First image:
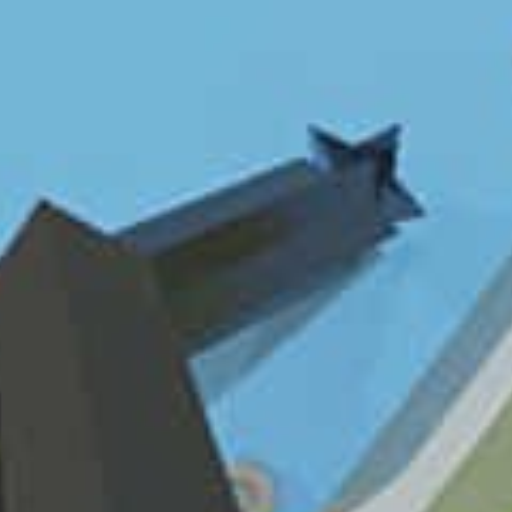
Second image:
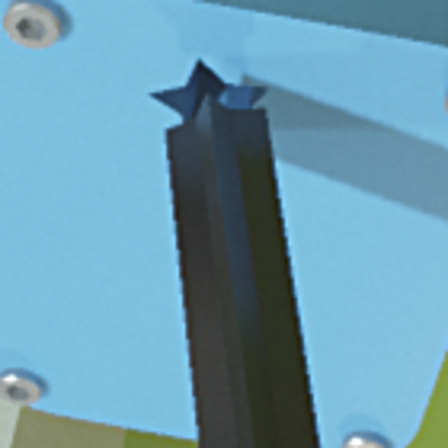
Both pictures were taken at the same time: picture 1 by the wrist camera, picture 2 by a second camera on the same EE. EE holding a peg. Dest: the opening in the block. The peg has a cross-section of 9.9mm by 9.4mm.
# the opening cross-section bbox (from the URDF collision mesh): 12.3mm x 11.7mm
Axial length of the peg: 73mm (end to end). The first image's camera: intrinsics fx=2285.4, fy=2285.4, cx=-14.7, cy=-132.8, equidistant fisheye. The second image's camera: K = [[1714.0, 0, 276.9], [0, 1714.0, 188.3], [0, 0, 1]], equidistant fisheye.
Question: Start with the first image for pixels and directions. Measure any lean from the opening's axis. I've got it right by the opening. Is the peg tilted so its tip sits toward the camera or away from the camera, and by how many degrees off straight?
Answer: Tip toward the camera, 7°
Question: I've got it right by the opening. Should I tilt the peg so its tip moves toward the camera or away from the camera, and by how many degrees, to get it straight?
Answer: Tip away from the camera, 7°
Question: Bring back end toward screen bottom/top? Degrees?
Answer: Toward screen top, 12°
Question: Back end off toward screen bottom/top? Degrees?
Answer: Toward screen bottom, 12°
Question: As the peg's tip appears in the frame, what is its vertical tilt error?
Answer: Tip tilted up
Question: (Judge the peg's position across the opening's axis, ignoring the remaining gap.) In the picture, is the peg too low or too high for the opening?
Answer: It's too low in the picture.
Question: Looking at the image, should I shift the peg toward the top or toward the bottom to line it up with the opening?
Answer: Shift it toward the top of the image.
